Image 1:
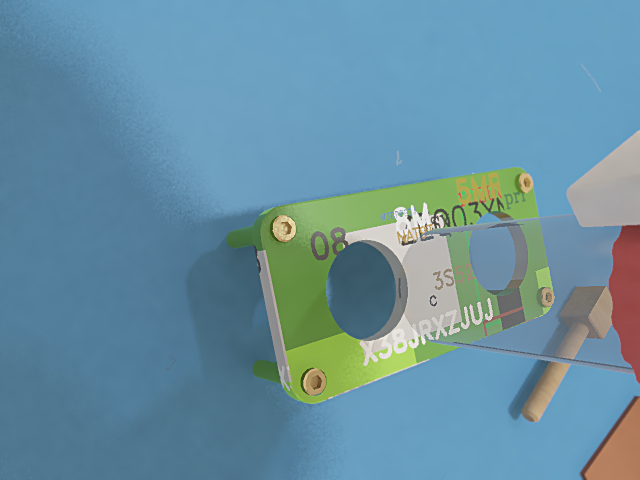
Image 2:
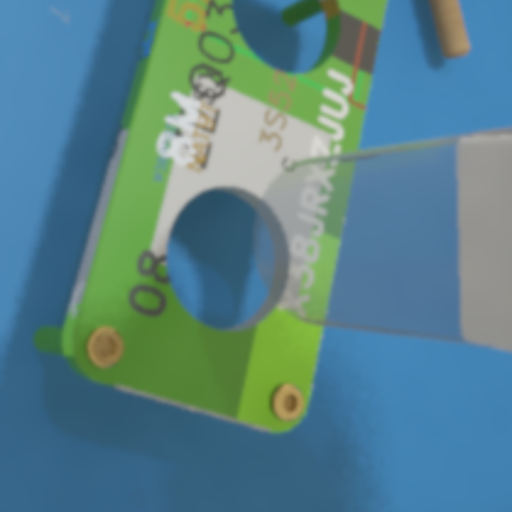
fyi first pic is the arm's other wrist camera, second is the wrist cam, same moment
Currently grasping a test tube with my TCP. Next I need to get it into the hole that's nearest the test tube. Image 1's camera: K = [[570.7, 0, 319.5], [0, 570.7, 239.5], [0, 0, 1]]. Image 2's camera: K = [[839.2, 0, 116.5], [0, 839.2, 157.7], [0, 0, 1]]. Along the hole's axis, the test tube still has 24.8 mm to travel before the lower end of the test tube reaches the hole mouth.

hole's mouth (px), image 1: (368, 289)
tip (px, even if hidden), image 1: (441, 285)
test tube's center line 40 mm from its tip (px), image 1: (616, 289)
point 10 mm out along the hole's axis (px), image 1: (394, 289)
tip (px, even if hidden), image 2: (319, 240)
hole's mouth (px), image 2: (230, 257)
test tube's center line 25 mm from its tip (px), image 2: (450, 238)
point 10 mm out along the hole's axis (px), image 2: (262, 254)
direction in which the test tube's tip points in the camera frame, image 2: [-0.42, 0.10, 0.90]
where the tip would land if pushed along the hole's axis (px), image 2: (230, 249)
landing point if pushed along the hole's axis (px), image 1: (372, 287)

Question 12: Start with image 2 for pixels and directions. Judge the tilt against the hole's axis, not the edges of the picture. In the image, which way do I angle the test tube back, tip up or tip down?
Tip down

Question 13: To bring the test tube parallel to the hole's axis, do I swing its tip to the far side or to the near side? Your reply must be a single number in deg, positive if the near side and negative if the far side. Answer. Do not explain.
0

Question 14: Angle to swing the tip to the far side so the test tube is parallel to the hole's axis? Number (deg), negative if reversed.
0

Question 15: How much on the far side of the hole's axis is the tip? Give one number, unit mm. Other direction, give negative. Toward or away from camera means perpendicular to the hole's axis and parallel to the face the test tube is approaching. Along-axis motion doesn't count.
+0.2

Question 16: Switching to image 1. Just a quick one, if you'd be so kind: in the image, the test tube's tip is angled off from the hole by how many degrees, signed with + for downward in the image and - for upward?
-2°

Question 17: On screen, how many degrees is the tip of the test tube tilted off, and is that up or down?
2°, up
